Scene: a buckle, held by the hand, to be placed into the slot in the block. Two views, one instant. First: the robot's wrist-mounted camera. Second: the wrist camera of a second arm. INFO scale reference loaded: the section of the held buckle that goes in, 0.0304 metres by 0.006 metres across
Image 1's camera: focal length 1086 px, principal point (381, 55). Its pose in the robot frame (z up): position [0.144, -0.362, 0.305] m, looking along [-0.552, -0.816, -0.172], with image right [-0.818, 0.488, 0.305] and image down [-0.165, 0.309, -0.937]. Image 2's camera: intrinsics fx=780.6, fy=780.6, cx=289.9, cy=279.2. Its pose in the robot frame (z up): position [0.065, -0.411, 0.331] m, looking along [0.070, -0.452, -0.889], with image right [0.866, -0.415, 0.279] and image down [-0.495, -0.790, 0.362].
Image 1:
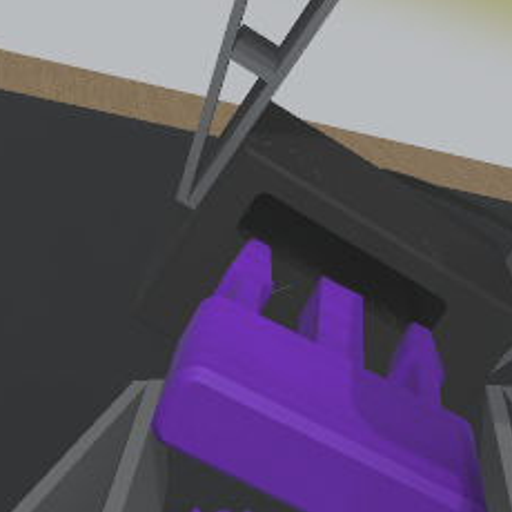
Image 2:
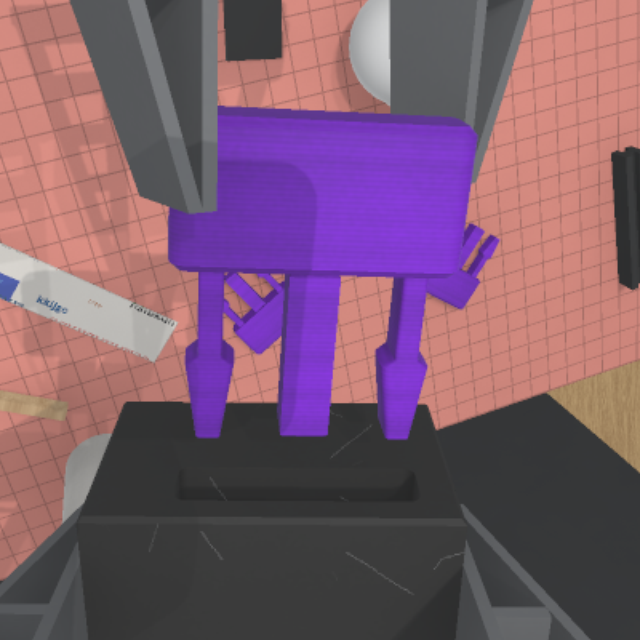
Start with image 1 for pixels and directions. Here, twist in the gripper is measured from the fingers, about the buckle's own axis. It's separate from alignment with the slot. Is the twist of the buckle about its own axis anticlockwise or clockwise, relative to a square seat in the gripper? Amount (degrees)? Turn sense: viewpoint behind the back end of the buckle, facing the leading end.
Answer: 28° clockwise
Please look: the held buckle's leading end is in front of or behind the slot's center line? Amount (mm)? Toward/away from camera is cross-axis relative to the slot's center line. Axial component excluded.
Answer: 1.7 mm behind
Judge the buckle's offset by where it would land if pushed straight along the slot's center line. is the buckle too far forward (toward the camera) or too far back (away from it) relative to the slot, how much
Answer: too far back, 1.7 mm
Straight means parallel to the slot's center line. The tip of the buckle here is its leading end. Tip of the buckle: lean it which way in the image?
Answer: Left
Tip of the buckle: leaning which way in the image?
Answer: Right
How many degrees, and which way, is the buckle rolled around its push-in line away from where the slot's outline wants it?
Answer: 5° counterclockwise.
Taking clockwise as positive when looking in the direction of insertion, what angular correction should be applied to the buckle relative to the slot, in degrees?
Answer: 5°
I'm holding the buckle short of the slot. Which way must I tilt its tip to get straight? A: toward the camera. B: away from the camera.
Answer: A
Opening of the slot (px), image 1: (343, 268)
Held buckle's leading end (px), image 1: (331, 303)
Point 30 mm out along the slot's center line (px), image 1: (351, 380)
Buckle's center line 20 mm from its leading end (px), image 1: (327, 377)
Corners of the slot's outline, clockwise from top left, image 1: (260, 188), (451, 303), (421, 344), (231, 231)
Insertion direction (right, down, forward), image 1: [-0.06, -0.23, 0.97]
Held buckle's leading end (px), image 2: (301, 426)
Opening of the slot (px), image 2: (297, 483)
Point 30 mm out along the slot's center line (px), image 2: (299, 268)
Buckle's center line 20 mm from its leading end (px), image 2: (311, 283)
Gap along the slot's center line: 7.2 mm
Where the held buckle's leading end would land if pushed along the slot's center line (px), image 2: (300, 473)
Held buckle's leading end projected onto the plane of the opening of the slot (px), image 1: (330, 280)
